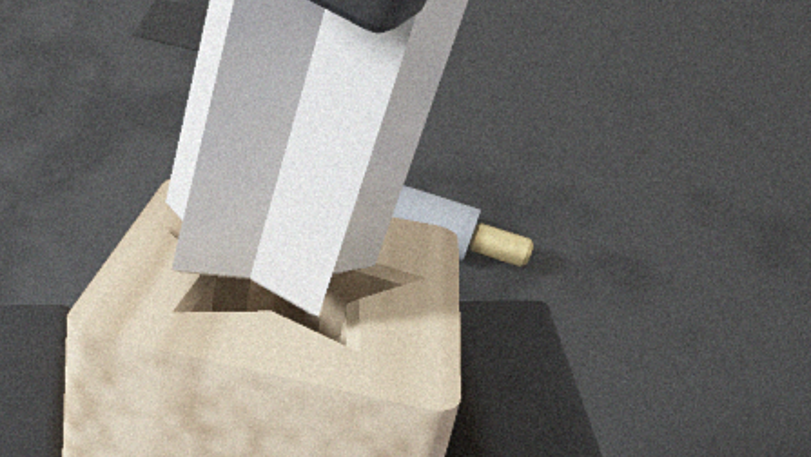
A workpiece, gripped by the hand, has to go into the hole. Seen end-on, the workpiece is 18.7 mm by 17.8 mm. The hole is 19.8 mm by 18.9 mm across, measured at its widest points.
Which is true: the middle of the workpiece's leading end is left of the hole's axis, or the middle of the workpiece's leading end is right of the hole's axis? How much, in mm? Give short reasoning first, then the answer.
Tip at (261, 252), hole at (285, 271)
Gap along the axis ≈ 1.2 mm
Pushed straight in, it lands at (259, 264)
Its miss has a component of 26.4 px left
Scale that way ≈ 12.05 px/mm
Offset = 26.4 / 12.05 = 2.2 mm
Answer: Left, 2.2 mm

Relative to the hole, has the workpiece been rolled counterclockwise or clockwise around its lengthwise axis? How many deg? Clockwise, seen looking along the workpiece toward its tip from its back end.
0 degrees

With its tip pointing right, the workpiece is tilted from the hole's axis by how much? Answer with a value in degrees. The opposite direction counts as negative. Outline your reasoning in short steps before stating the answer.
Tip at (261, 252)
10 mm back along its center line: (292, 143)
If it were straight, that would be at (277, 140)
The difference has a component of 15.2 px right
At about 12.85 px/mm, that's 15.2 / 12.85 = 1.2 mm
Its back end leans asin(1.2 / 10) = 7° that way, so its tip points left
Answer: -7

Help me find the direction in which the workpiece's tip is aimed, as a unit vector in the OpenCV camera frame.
[-0.20, 0.86, 0.46]

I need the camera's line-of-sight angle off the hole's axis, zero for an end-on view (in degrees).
61 degrees
